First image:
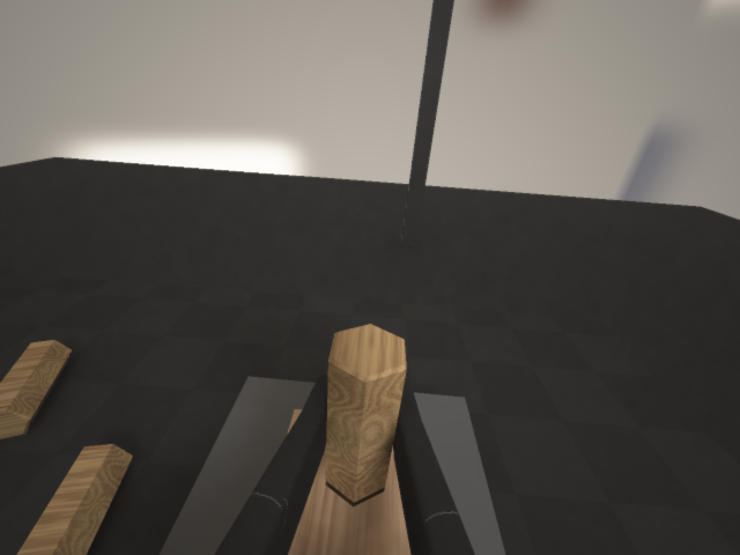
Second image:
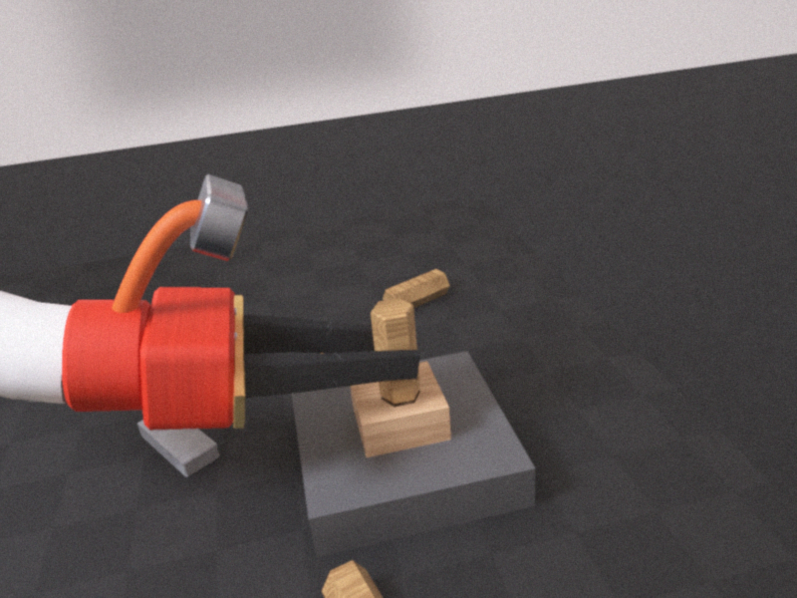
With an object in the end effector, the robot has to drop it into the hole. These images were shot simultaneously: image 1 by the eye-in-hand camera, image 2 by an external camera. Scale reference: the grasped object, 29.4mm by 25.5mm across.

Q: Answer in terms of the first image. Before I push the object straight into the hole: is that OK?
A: Yes. It's lined up and straight, so guide it straight in.
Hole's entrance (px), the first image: (356, 470)
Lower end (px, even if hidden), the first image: (356, 468)
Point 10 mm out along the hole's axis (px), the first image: (357, 457)
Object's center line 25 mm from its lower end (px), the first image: (360, 432)
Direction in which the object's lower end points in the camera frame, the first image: [-0.07, 0.87, 0.48]
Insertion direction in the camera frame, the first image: [-0.06, 0.87, 0.49]
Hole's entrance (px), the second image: (400, 394)
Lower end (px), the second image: (400, 392)
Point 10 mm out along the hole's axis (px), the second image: (399, 383)
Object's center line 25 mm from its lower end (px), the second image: (397, 363)
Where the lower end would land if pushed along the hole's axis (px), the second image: (400, 394)
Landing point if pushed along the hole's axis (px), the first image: (356, 470)
